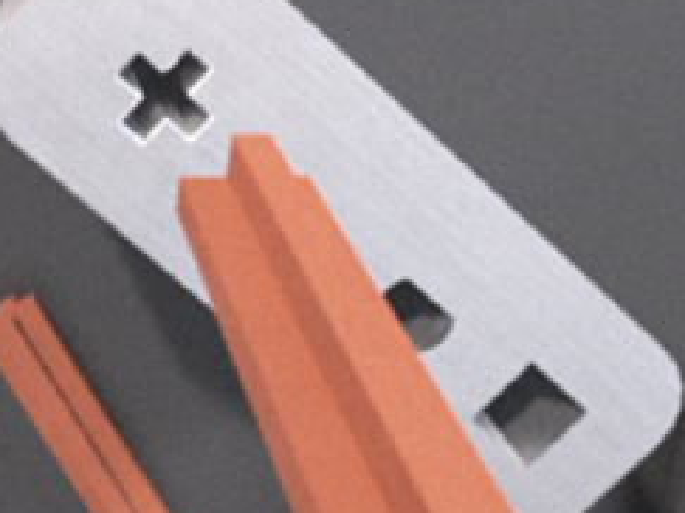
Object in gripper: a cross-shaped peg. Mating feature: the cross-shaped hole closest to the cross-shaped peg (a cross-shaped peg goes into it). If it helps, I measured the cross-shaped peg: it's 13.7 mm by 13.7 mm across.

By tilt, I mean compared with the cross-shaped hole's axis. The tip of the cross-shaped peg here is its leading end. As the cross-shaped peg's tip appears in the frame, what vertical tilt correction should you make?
Tip tilted down
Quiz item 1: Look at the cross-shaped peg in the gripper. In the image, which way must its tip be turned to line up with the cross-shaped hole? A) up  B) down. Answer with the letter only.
B
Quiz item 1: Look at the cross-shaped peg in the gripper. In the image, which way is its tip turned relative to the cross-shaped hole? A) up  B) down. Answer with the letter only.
A
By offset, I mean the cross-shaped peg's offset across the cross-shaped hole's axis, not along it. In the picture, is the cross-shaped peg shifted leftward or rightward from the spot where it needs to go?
It's shifted rightward.
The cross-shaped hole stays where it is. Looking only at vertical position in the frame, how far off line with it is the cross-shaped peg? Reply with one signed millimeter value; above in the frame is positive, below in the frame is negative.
+1 mm
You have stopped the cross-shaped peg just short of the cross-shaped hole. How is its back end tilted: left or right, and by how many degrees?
Right, 6°
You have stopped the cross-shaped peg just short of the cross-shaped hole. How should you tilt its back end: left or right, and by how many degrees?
Left, 6°
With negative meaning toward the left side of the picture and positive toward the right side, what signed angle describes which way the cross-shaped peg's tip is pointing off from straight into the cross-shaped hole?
-6°
